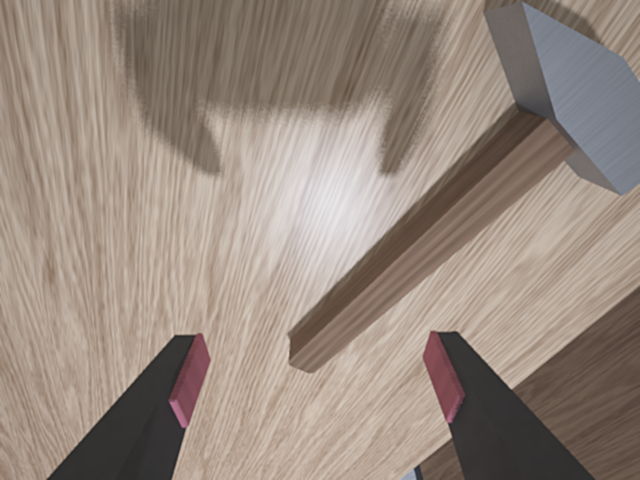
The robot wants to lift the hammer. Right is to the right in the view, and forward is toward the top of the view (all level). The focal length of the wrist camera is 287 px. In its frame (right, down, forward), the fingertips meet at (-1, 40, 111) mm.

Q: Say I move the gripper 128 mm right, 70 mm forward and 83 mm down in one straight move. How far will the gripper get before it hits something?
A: About 126 mm

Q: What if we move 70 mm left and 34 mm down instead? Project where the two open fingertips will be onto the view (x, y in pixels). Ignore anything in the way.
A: (82, 288) and (258, 286)
